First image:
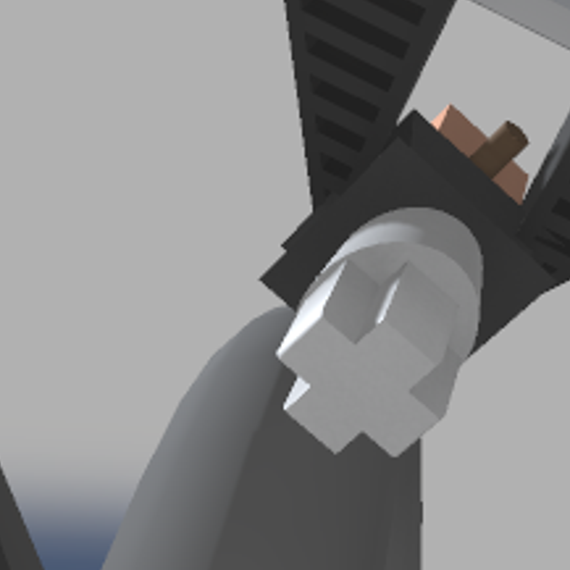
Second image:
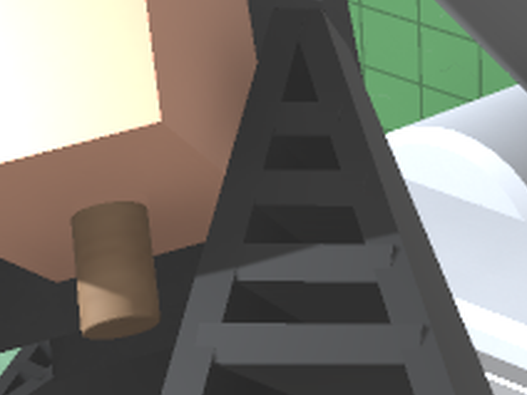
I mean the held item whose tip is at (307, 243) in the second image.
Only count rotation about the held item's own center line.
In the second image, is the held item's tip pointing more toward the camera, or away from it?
away

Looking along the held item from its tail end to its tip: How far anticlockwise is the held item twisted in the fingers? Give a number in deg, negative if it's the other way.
17

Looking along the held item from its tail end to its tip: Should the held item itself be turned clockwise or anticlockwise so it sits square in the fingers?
clockwise

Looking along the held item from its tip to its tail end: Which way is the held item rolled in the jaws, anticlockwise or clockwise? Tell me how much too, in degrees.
17° clockwise
